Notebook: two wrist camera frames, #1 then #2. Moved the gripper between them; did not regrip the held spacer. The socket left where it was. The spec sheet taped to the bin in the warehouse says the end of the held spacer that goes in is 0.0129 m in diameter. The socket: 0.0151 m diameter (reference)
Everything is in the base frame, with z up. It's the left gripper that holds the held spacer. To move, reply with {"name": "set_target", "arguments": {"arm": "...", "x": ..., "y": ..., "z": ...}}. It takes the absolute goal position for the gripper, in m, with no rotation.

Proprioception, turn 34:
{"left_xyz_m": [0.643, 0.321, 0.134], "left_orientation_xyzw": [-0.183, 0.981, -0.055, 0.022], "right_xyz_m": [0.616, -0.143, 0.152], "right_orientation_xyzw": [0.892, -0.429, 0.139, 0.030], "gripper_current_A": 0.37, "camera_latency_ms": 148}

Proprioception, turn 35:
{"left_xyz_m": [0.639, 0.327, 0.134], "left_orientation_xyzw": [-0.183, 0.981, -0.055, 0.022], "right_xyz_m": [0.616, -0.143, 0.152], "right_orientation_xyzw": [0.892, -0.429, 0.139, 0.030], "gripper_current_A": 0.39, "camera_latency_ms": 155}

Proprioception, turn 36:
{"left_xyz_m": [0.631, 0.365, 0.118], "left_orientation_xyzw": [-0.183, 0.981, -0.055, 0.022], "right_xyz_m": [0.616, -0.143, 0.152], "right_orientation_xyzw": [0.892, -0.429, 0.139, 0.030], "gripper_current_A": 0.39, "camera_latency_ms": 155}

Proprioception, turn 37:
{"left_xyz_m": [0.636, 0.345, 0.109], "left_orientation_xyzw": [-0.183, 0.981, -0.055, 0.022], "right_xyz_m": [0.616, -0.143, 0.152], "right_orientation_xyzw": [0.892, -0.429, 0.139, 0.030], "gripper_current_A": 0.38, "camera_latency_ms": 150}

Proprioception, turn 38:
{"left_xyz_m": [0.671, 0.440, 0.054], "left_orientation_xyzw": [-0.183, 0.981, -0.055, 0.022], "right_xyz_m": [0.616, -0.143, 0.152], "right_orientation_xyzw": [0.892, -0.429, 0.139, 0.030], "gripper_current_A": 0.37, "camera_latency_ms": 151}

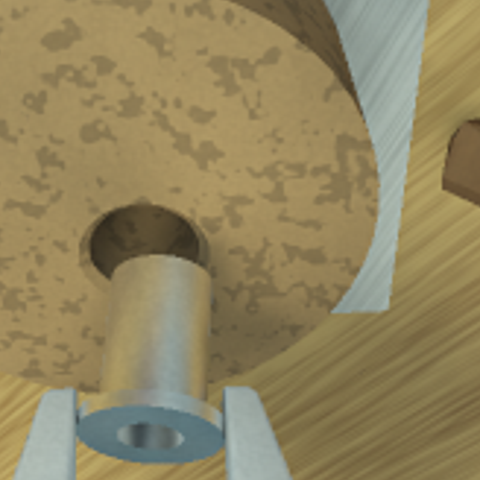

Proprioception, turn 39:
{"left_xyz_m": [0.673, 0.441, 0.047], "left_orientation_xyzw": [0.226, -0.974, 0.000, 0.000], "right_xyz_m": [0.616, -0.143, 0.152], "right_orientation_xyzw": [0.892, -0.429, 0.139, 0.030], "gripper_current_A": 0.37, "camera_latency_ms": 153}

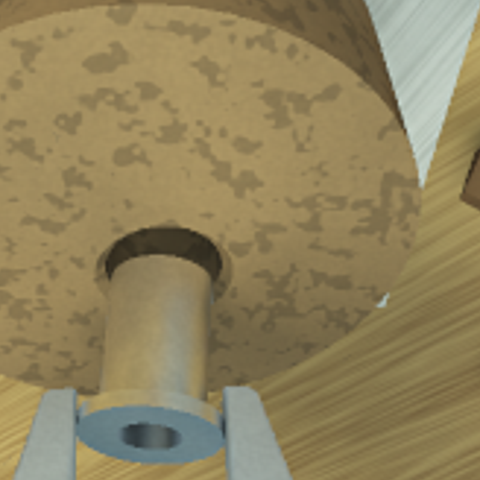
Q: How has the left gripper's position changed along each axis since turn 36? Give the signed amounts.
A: [0.042, 0.076, -0.071]
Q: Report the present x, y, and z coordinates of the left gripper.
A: [0.673, 0.441, 0.047]
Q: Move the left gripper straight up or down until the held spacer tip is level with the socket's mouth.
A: {"name": "set_target", "arguments": {"arm": "left", "x": 0.673, "y": 0.441, "z": 0.046}}
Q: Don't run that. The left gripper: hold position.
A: {"name": "set_target", "arguments": {"arm": "left", "x": 0.673, "y": 0.441, "z": 0.047}}
